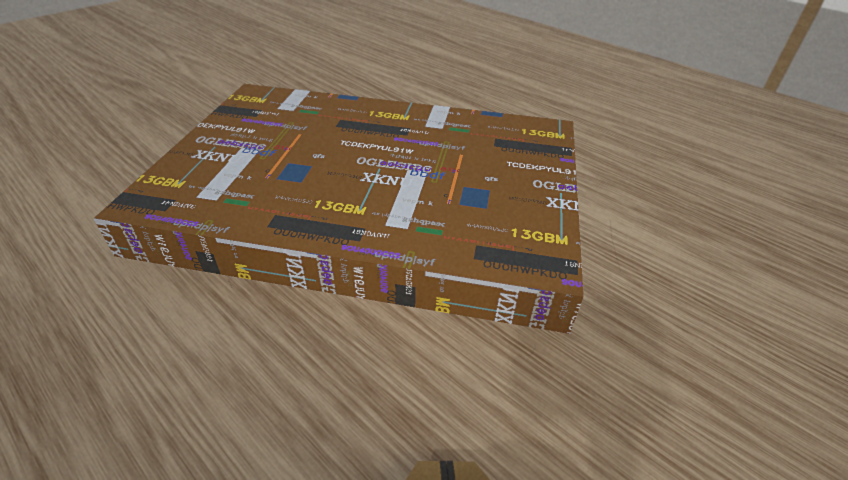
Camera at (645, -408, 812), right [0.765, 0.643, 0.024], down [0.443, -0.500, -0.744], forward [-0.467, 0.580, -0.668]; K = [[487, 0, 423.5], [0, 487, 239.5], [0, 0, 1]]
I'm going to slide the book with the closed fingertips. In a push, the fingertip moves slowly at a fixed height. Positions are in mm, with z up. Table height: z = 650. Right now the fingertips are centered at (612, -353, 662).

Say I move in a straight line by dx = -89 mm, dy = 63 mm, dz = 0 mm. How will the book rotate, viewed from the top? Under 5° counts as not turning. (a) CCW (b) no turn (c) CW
b
